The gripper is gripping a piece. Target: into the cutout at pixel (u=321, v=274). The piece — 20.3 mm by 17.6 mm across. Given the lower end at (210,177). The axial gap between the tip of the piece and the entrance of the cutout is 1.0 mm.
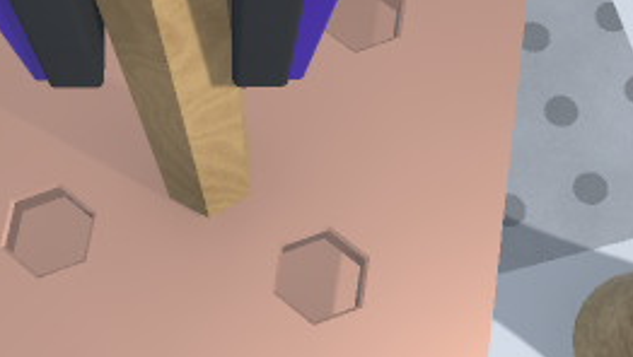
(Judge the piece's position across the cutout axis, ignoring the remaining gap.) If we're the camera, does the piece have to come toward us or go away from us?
toward us
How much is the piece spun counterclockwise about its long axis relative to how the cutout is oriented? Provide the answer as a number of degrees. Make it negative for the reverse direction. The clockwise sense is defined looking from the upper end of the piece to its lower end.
10
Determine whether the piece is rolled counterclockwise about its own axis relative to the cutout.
Yes
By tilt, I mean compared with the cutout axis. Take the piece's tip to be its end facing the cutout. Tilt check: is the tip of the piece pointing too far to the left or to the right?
right
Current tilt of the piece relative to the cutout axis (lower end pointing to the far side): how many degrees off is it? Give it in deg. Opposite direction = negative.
-4
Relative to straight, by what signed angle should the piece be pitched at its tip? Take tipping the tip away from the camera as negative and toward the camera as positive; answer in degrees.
-4°
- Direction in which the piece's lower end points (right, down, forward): [0.11, 0.28, 0.95]
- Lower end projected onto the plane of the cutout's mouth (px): (210,178)
